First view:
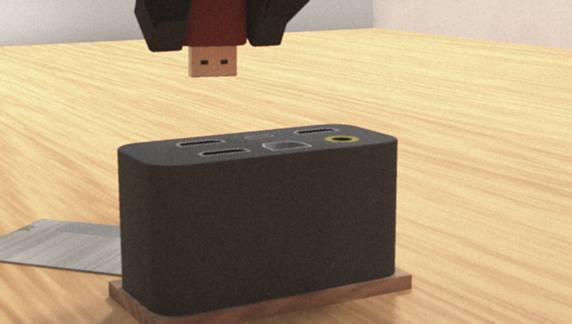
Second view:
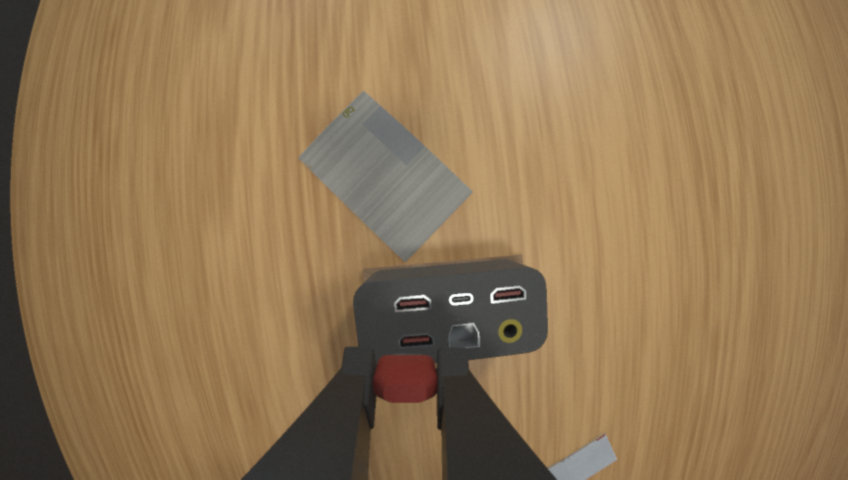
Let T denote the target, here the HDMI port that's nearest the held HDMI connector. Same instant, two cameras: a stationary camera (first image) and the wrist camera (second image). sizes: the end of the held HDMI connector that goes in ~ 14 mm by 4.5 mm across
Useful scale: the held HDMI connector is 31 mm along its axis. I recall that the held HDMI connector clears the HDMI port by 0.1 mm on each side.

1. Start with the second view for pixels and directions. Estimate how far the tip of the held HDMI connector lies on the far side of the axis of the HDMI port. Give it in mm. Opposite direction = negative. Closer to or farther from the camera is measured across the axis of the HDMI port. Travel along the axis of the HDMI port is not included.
+0.5
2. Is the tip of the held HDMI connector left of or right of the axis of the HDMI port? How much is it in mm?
left, 3.3 mm
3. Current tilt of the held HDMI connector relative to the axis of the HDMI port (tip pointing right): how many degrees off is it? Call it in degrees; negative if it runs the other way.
-1.1
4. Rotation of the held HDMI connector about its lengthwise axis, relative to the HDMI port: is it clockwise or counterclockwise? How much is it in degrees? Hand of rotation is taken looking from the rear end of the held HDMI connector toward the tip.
clockwise, 4.9°
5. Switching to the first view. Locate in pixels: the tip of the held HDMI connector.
(211,76)
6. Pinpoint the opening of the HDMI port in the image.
(223,152)
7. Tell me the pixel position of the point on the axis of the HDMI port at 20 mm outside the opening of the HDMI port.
(222,85)
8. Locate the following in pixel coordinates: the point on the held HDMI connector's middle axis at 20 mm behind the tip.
(211,6)
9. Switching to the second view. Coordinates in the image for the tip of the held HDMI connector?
(406,358)
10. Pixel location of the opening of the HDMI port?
(416,340)
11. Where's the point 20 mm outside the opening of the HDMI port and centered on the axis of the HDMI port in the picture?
(415,355)
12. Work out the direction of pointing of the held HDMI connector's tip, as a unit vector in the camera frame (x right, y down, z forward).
[-0.03, -0.03, 1.00]
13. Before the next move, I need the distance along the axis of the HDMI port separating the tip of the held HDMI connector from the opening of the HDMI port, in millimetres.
22.8 mm
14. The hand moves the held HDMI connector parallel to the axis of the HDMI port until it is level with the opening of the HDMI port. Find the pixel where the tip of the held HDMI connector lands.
(408,341)
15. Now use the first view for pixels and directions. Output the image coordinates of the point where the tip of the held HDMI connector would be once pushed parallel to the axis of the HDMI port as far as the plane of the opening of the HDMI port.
(212,153)
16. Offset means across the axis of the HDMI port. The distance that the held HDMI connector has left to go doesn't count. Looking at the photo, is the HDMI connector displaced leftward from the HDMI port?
Yes
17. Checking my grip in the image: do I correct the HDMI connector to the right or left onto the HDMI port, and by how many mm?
Right, 3.0 mm
